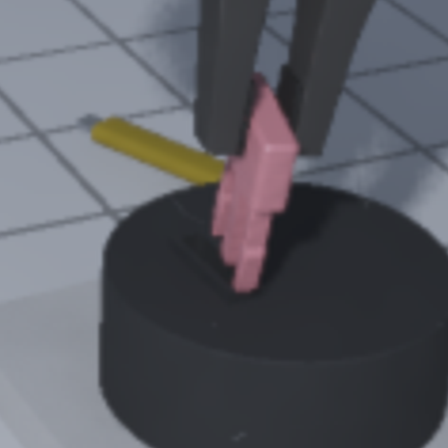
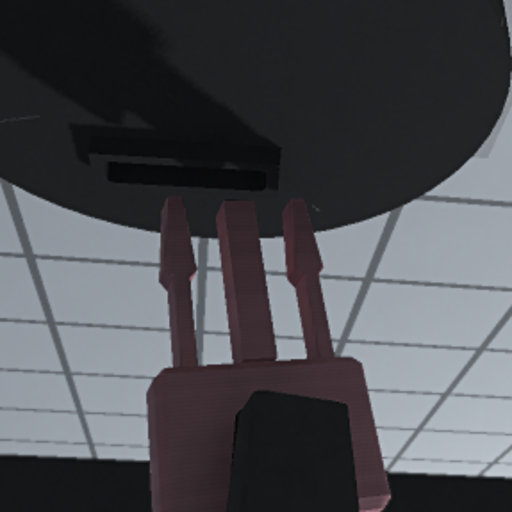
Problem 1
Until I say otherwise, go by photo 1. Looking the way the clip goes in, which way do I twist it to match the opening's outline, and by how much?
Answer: Counterclockwise, 14°

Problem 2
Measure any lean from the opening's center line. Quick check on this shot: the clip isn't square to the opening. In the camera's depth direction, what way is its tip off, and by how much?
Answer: Away from the camera, 10°

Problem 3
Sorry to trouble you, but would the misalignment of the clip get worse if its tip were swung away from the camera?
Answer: Yes

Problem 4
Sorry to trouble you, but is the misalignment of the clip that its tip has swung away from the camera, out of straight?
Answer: Yes

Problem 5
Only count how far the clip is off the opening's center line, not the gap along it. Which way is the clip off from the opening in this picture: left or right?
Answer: right

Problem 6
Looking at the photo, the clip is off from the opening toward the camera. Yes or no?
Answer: Yes

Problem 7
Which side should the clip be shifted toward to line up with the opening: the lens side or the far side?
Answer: the far side

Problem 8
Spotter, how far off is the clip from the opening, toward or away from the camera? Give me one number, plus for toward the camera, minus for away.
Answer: +5.5 mm

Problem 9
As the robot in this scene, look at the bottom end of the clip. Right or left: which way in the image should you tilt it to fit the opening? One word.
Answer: right
